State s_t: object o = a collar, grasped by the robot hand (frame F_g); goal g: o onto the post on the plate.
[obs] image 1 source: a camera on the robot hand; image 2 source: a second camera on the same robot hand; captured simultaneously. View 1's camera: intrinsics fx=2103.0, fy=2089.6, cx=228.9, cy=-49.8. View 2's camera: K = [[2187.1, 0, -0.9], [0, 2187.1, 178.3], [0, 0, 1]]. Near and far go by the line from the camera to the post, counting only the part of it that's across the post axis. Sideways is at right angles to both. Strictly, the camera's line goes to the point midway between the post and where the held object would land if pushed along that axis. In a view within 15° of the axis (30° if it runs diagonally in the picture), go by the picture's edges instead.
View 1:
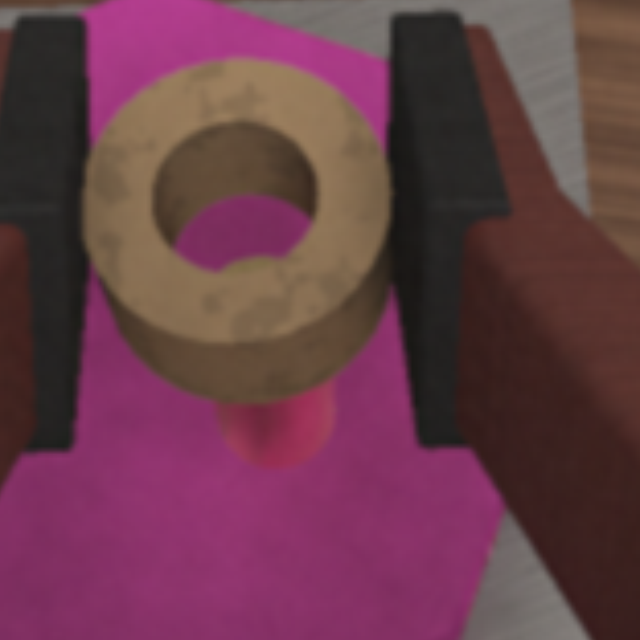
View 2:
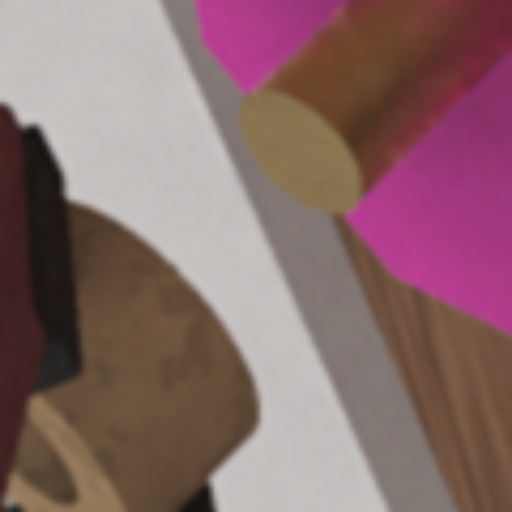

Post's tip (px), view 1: (261, 321)
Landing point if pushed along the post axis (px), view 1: (261, 339)
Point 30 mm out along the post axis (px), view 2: (70, 374)
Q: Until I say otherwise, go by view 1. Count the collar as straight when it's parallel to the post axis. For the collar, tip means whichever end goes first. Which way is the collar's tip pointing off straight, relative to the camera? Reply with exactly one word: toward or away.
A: toward
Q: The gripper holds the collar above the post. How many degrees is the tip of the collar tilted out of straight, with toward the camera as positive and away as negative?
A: +4°
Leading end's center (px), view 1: (248, 266)
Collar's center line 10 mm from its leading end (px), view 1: (239, 220)
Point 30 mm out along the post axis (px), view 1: (243, 218)
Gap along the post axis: 22.6 mm
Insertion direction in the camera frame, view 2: [0.68, -0.60, 0.42]
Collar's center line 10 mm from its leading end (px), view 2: (59, 398)
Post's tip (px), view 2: (298, 153)
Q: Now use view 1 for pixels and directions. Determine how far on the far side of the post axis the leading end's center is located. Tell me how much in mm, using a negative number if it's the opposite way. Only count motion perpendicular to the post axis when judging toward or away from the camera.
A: -1.8
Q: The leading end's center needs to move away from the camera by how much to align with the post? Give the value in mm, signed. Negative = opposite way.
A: 1.8
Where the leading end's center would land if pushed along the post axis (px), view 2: (313, 154)
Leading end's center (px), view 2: (143, 319)
